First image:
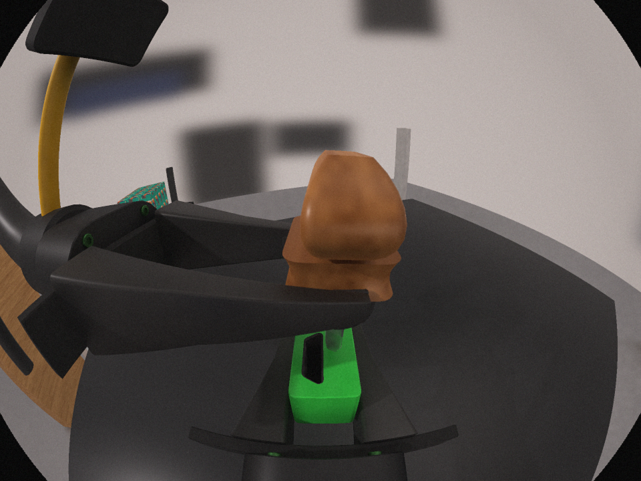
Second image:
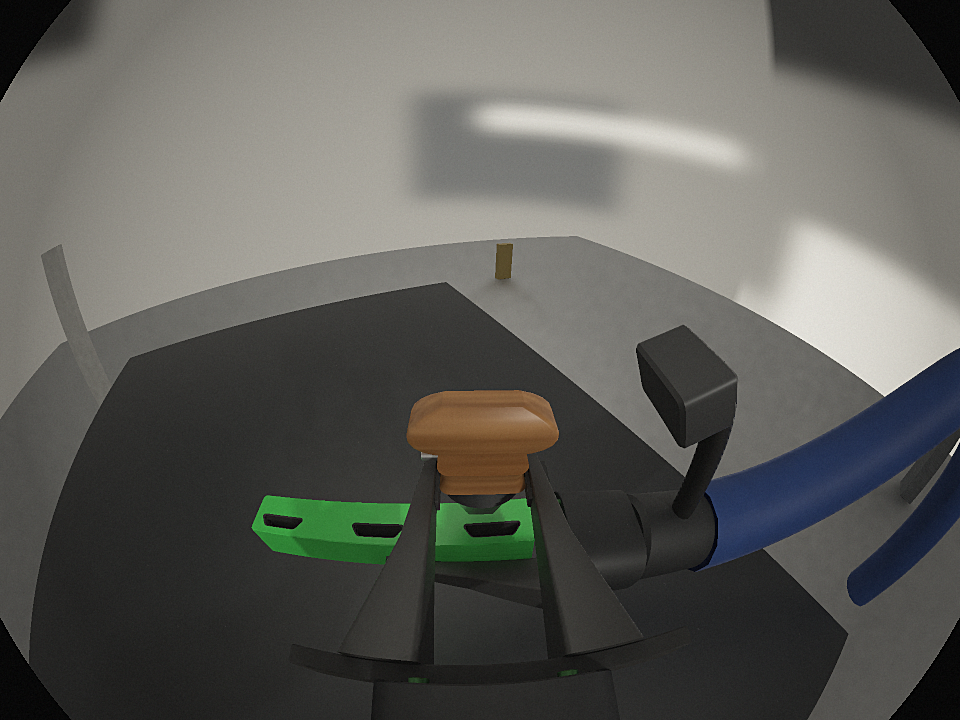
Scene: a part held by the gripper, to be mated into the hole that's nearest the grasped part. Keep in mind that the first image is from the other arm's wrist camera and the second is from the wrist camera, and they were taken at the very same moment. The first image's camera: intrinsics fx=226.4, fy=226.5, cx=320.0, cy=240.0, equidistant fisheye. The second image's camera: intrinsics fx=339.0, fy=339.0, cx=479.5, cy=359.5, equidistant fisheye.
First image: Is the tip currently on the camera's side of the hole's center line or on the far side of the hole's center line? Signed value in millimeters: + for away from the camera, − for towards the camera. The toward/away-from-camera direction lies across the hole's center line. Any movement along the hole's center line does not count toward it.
+4.9

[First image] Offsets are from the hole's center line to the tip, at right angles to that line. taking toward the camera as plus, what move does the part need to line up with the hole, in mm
+4.9 mm

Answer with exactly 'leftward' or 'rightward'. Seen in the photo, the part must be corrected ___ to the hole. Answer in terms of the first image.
leftward

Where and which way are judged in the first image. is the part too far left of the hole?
no

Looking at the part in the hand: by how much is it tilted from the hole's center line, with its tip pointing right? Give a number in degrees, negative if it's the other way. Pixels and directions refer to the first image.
-2

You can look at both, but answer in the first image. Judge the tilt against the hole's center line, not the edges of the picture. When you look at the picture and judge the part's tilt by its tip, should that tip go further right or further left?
The tip should go further right.

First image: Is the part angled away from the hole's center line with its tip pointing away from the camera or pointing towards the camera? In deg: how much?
away, 4 degrees

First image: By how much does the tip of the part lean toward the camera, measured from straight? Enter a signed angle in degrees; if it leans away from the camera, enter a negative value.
-4°
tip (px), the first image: (330, 337)
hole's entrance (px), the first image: (313, 356)
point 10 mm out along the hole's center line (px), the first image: (312, 338)
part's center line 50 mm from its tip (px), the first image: (340, 211)
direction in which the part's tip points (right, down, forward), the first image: [-0.03, 0.91, 0.42]
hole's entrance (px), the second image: (492, 529)
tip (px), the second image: (480, 511)
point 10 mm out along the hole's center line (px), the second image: (491, 518)
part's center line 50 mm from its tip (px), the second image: (482, 433)
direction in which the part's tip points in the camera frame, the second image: [-0.01, 0.87, 0.50]
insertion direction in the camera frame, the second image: [0.05, 0.85, 0.53]
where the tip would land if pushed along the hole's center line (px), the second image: (481, 517)
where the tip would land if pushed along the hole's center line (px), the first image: (330, 347)

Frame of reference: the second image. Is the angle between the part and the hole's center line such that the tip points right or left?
left

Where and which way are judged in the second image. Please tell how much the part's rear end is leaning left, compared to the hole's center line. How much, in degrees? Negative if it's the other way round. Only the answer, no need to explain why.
-4
